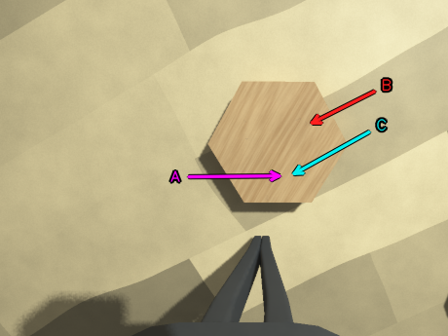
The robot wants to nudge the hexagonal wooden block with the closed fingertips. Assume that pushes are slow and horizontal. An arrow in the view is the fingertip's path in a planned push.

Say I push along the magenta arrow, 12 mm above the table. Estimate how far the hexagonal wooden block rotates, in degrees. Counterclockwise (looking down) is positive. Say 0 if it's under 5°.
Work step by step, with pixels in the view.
The push goes from (189, 176) to (279, 175).
In the view, it goes mostly right.
The center of mass is at (278, 143).
The push's line passes below the center of mass.
Pushing right, below the center of mass, turns it counterclockwise.
Answer: 27
